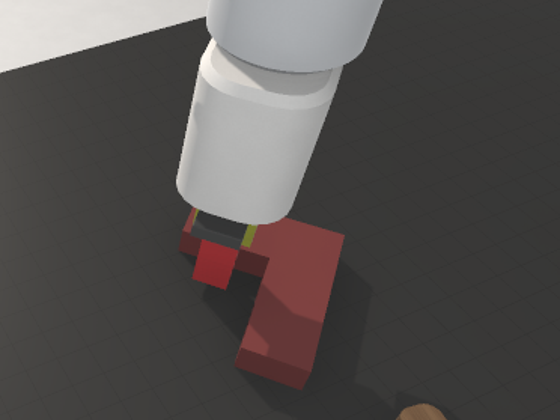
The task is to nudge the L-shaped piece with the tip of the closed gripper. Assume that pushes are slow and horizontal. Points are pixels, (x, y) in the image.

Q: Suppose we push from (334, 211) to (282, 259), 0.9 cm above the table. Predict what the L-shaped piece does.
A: It slides along with almost no turn.
